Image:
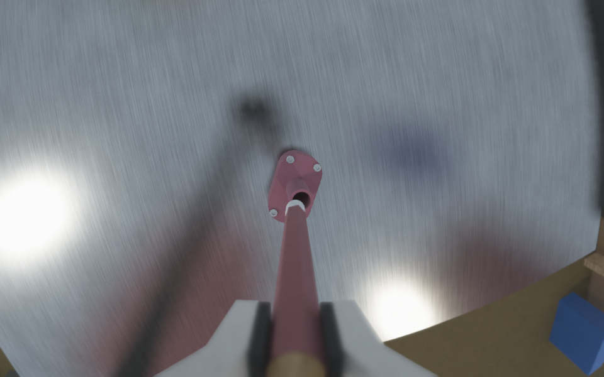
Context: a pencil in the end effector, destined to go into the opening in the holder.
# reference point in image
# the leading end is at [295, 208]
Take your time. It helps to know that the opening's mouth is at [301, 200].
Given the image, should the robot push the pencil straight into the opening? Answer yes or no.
No. Swing the pencil's tail end 2.9° right and 7.8° to the far side, pivoting on its leading end. Shift the pencil 4.8 mm right and 2.3 mm to the far side. Then guide it straight in.
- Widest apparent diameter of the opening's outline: 18 px
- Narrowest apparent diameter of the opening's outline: 17 px
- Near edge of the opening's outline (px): [298, 192]
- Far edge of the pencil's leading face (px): [297, 215]
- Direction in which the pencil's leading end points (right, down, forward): [-0.02, -0.13, 0.99]
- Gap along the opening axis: 16.8 mm
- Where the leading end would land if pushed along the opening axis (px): [292, 200]
